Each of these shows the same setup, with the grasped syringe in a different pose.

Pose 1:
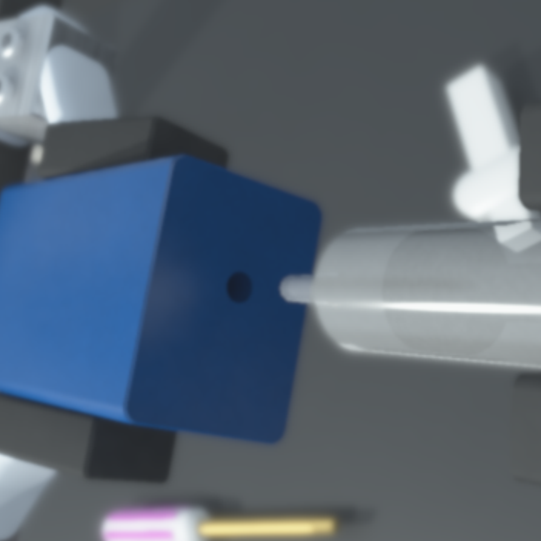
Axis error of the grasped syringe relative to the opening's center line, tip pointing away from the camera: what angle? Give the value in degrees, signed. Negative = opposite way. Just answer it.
0

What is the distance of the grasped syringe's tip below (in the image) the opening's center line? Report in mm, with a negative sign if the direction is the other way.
0

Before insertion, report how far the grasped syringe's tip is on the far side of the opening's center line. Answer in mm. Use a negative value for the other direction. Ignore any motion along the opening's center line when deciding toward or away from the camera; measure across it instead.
0
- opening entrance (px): (239, 287)
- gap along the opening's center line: 10 mm

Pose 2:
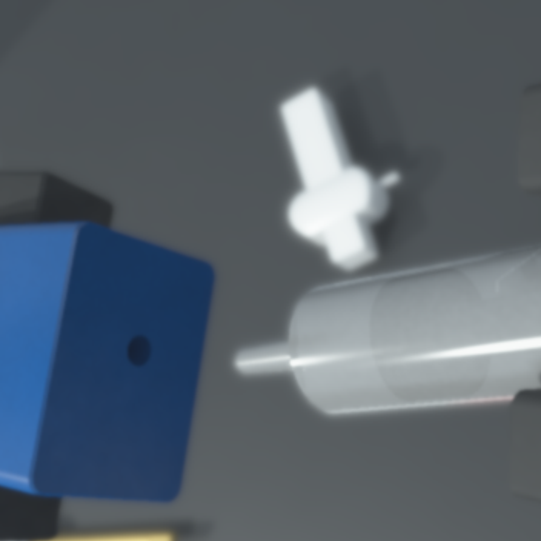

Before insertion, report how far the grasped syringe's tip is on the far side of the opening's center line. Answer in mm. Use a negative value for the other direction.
-2
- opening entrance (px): (139, 350)
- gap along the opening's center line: 20 mm

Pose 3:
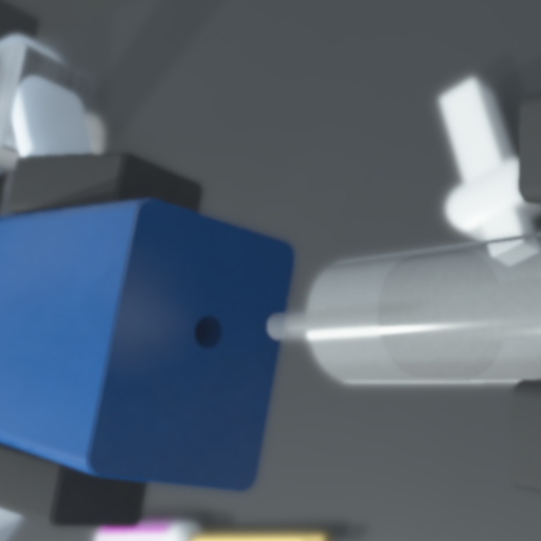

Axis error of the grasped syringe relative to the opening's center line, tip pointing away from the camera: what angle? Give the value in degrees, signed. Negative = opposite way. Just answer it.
-3

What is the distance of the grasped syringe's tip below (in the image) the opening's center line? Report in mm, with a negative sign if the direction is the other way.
-1

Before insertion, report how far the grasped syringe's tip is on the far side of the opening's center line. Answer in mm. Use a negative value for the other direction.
2
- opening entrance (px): (208, 332)
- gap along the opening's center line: 10 mm

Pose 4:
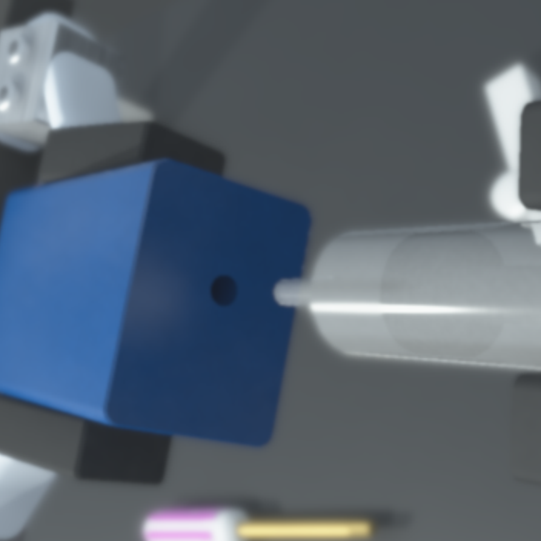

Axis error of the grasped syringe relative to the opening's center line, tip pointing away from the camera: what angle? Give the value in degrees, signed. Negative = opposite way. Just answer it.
-5

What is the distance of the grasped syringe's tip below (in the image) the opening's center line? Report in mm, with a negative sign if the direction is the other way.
0

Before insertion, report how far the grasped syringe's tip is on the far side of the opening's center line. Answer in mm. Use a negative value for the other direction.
1
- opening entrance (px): (224, 290)
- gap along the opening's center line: 12 mm

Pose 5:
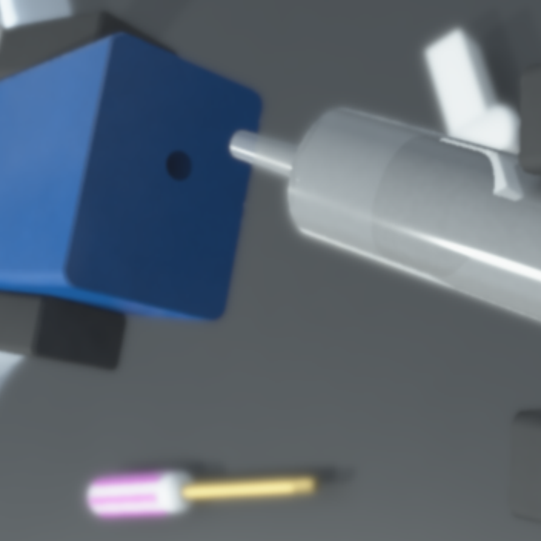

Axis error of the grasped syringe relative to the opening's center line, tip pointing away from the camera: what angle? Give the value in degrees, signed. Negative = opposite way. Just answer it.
-12

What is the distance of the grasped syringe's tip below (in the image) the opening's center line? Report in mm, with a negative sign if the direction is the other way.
-1

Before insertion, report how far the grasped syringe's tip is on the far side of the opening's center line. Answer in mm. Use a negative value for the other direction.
-7
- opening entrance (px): (179, 165)
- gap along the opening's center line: 23 mm

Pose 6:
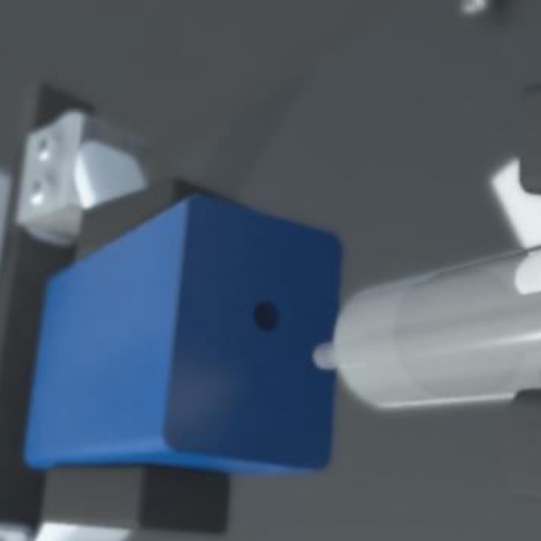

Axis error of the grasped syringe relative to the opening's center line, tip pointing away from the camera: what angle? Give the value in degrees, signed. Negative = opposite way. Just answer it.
2

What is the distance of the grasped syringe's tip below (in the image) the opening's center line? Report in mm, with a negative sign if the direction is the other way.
7
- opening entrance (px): (266, 316)
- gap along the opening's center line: 10 mm

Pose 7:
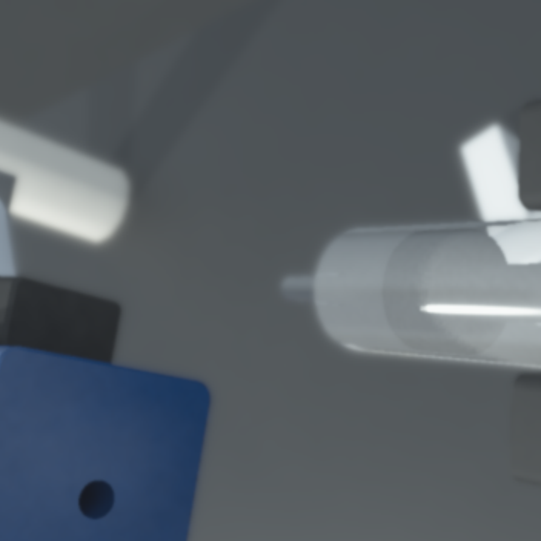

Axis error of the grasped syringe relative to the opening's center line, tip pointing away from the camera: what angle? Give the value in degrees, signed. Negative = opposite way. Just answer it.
-4

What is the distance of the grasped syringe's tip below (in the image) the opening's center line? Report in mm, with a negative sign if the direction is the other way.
-25

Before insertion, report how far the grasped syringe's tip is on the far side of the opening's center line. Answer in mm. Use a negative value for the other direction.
21
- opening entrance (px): (96, 499)
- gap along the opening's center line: 0 mm

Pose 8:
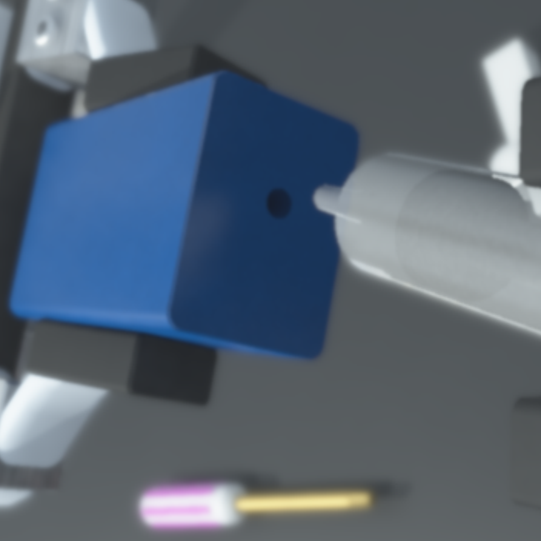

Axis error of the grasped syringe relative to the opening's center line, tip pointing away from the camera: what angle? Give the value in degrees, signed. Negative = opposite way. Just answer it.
6

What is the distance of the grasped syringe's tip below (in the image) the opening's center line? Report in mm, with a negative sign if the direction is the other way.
0

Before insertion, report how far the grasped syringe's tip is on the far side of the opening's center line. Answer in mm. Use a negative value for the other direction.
-1
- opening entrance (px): (279, 203)
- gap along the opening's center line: 11 mm
